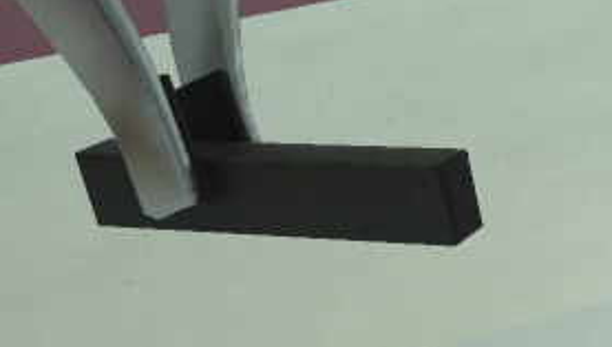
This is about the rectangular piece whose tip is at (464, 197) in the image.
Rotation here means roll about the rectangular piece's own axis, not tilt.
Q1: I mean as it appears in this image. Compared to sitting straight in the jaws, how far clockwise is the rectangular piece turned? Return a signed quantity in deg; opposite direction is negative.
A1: -14.0
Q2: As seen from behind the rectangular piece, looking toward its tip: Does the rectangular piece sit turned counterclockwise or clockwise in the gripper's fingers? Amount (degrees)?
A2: 14.0° clockwise
